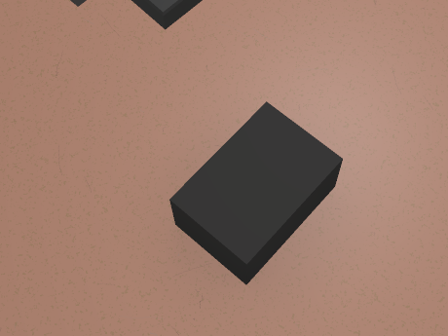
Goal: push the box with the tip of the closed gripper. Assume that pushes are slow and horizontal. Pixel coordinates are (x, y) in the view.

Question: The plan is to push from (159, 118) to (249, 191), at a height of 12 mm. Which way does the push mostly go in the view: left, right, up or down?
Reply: right

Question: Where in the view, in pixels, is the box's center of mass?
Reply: (256, 192)

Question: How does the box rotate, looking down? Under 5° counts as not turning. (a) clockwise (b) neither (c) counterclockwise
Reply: b
